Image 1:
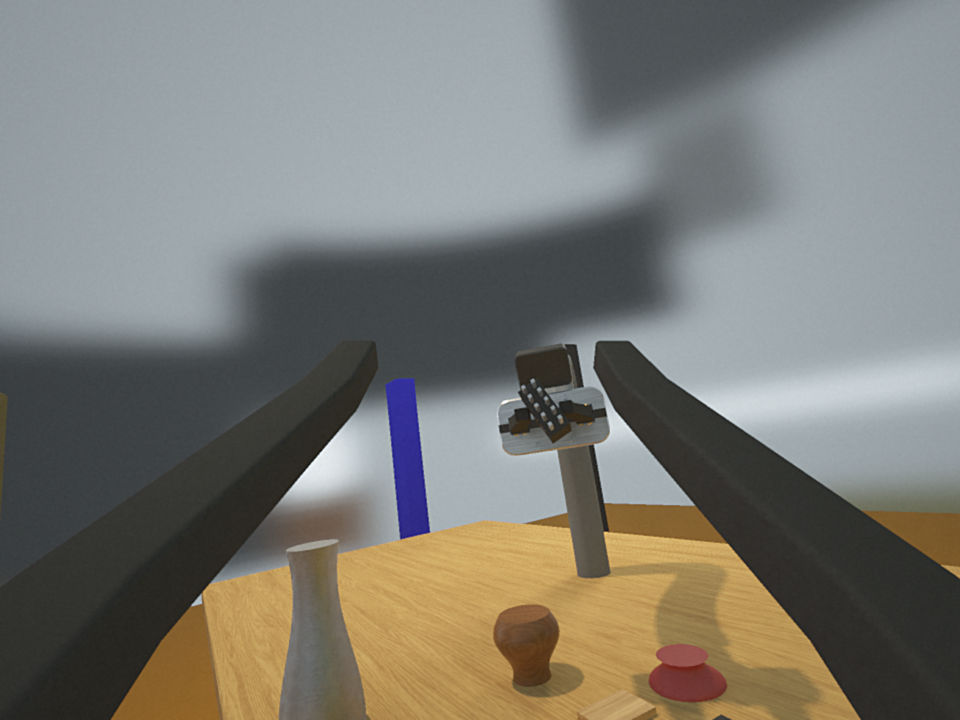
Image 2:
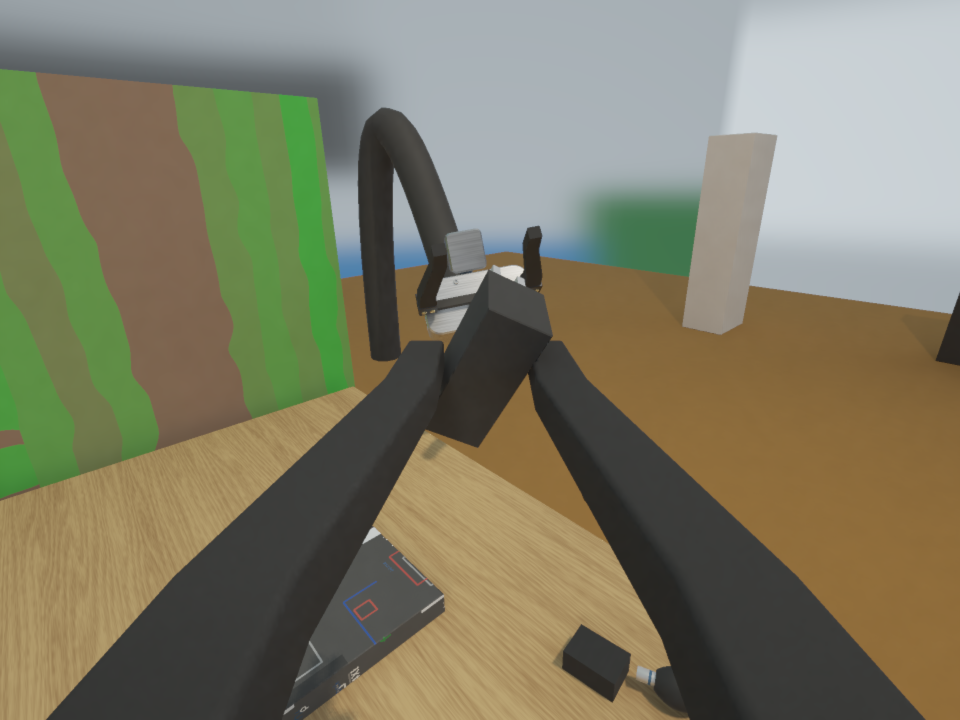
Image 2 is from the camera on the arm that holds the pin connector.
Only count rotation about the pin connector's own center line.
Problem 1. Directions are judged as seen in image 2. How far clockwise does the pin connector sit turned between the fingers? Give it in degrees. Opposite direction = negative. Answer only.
26
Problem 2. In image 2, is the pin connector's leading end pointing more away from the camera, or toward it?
away
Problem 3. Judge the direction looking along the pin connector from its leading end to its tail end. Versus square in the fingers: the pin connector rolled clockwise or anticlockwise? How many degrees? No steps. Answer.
anticlockwise, 26 degrees
